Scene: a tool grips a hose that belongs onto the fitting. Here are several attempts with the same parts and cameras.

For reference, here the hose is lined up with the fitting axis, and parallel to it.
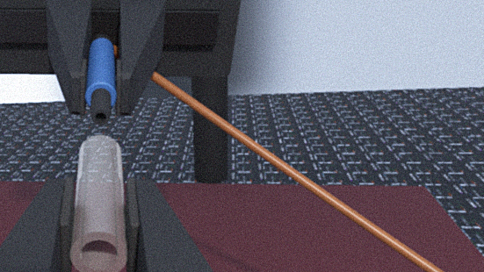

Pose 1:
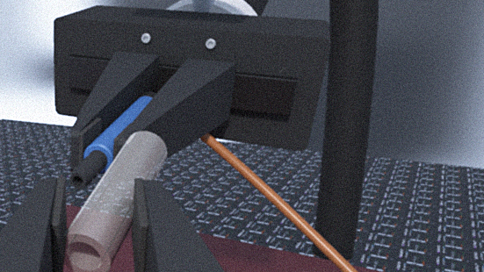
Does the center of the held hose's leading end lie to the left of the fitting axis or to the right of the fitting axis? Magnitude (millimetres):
Right, 24.4 mm
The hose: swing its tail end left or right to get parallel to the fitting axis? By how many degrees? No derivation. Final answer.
0°
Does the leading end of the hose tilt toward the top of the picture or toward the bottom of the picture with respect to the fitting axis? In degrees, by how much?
Up, 8°

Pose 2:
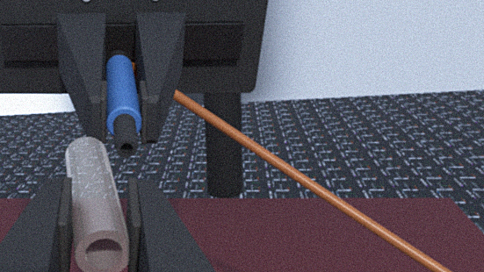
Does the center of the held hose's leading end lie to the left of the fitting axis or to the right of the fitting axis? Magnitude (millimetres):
Left, 11.7 mm
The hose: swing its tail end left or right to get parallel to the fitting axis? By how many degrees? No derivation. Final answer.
Left, 6°
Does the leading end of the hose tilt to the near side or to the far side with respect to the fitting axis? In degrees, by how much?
0°

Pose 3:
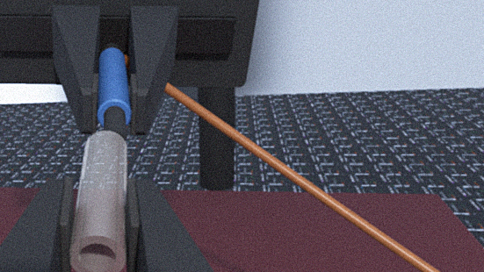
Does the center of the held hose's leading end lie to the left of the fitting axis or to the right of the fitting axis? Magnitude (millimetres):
Left, 2.9 mm
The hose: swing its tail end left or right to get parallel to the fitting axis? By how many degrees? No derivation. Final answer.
Right, 3°
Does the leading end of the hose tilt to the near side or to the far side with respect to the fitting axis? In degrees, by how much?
Near side, 3°

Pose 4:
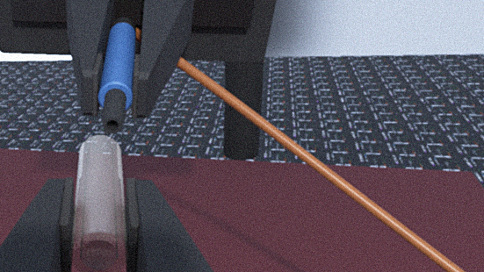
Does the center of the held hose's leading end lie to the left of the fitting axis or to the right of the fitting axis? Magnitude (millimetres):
Left, 2.5 mm
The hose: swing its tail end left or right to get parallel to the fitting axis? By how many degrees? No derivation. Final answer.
Left, 3°
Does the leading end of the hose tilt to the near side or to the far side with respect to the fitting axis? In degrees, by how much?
Far side, 5°

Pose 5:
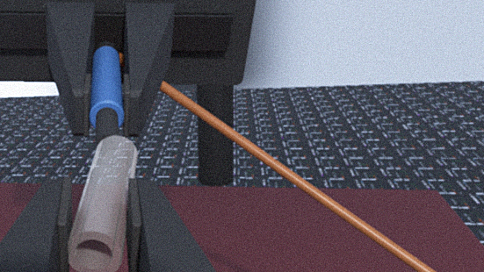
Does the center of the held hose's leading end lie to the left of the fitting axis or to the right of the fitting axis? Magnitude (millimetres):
Right, 2.6 mm
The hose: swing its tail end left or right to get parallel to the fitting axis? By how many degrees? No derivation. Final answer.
Right, 7°
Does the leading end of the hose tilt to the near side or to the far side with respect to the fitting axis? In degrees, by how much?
Far side, 1°

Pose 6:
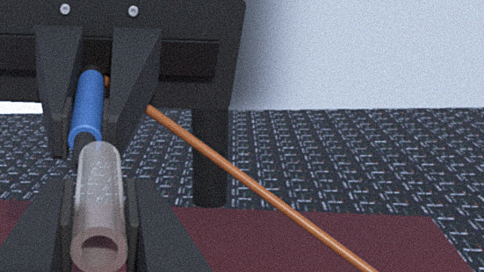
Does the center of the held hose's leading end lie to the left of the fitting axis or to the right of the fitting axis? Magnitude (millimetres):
Right, 4.8 mm
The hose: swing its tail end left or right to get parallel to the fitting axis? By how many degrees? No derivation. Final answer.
Left, 1°
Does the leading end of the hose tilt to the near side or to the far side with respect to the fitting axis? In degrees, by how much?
Far side, 3°

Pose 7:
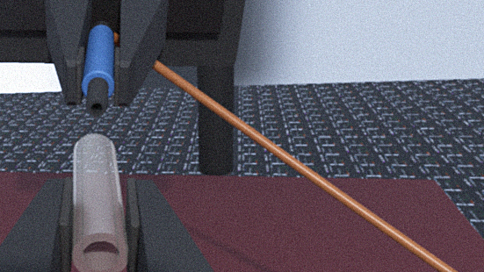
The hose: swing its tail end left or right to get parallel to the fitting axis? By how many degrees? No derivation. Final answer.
Left, 3°
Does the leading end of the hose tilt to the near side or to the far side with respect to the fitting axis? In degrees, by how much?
Far side, 1°
